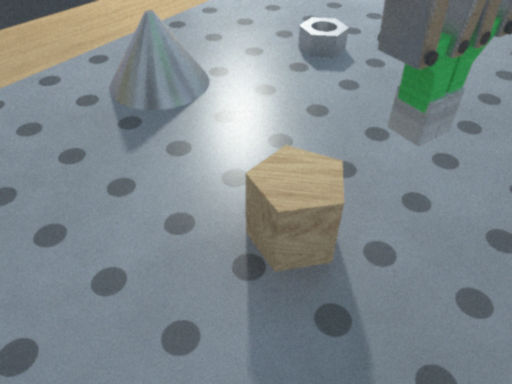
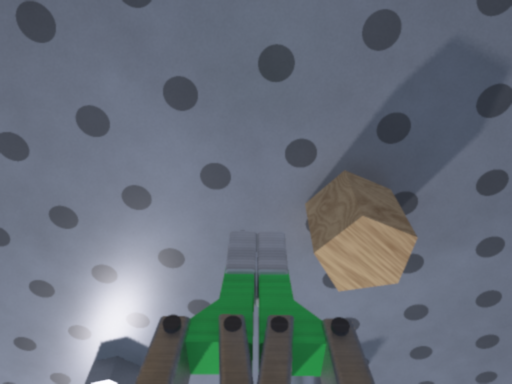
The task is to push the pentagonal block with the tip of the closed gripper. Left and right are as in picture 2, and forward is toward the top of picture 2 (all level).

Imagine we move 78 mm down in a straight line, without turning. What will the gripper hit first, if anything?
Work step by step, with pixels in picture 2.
Path of the gripper's tip: (257, 249) to (258, 151)
Height above the table: 52 mm to -26 mm
After 53 mm, a finger hits the table at (259, 161).
Answer: The table
